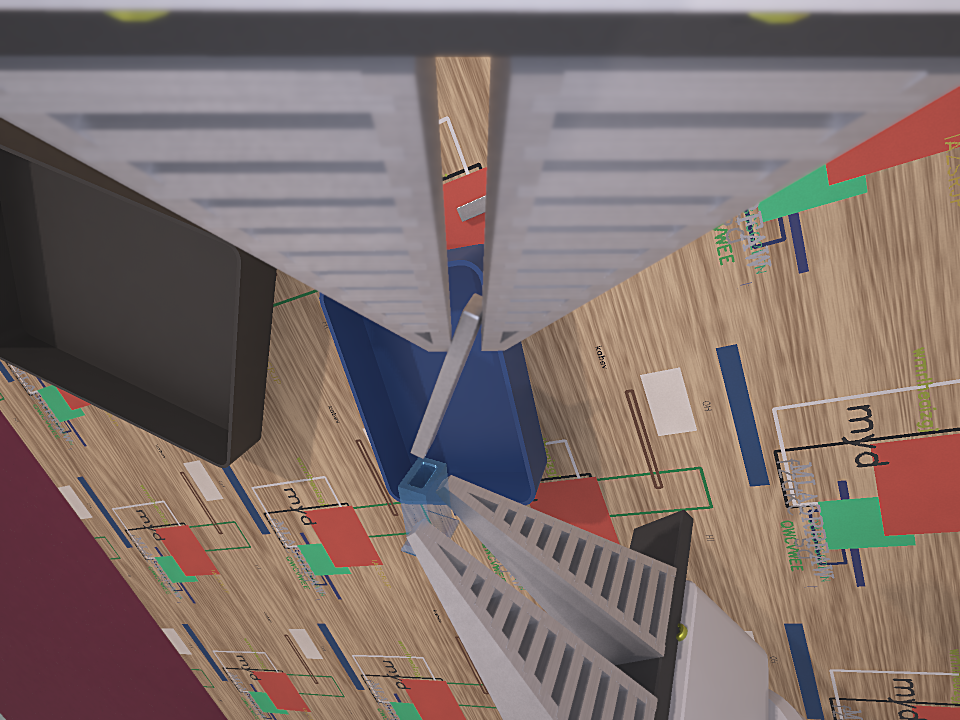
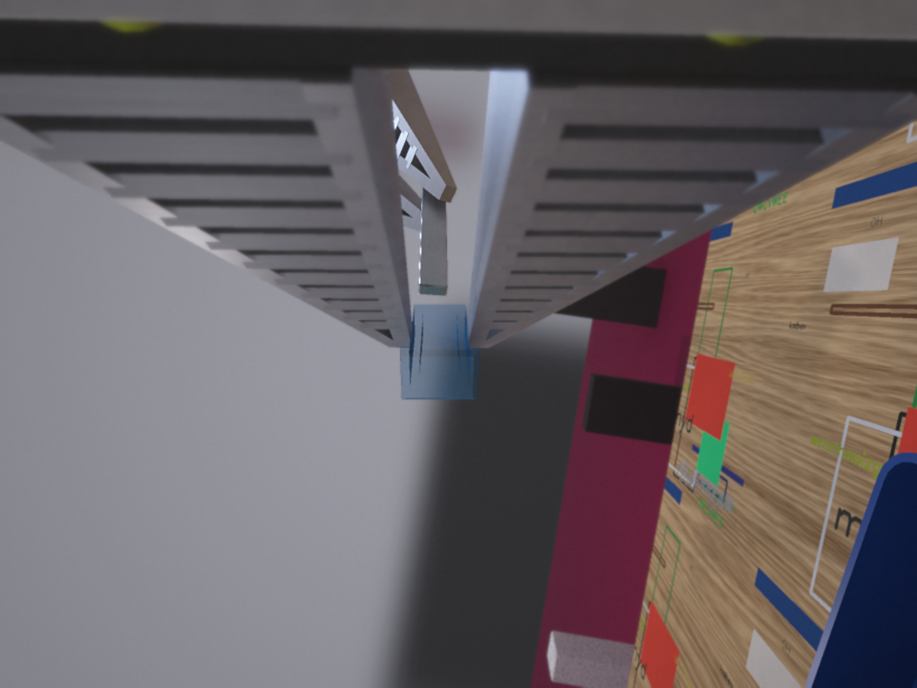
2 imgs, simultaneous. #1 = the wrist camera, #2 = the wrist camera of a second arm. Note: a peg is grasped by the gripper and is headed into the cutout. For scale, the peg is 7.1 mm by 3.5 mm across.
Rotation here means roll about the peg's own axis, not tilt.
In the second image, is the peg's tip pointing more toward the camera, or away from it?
toward
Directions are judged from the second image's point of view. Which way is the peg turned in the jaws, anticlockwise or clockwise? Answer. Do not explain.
anticlockwise
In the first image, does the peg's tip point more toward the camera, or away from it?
away
